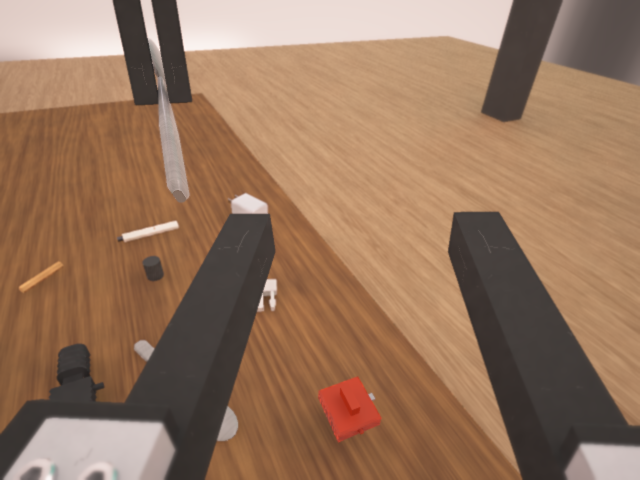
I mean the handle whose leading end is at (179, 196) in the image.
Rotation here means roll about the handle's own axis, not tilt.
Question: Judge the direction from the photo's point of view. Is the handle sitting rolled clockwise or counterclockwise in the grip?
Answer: Counterclockwise
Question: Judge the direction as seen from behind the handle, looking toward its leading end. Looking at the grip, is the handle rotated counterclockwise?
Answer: No
